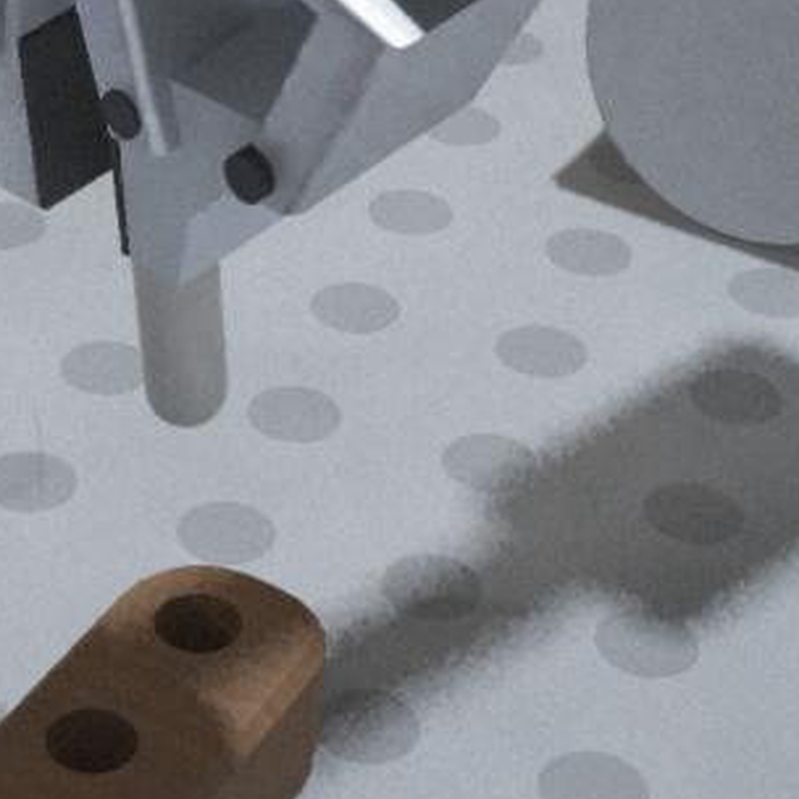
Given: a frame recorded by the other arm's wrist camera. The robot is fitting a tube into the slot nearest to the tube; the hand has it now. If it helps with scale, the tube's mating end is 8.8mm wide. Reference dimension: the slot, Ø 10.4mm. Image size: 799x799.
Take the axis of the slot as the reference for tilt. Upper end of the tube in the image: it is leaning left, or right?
left
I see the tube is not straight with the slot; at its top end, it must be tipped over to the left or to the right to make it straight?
It must be tipped to the right.
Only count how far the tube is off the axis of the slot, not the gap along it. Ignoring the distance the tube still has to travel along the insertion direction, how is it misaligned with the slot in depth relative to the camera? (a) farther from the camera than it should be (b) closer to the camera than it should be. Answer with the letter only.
b
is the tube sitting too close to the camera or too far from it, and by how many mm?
too close to the camera, 3 mm
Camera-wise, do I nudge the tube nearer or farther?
farther
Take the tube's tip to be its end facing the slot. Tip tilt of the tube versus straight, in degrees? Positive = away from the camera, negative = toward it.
+3°
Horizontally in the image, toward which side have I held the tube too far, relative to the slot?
The left.
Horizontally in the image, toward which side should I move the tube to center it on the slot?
The right.
